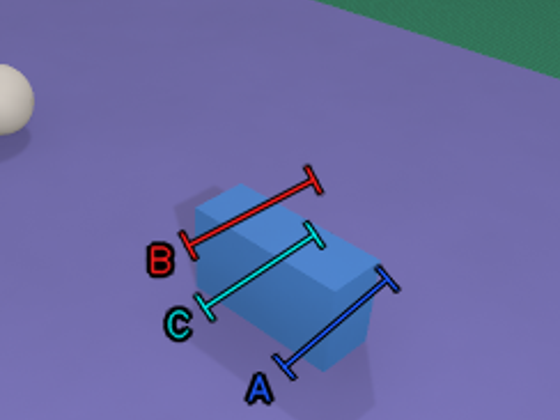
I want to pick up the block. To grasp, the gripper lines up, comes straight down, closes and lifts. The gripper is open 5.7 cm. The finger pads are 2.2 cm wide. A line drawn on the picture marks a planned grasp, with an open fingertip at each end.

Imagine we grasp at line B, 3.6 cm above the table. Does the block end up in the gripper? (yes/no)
no
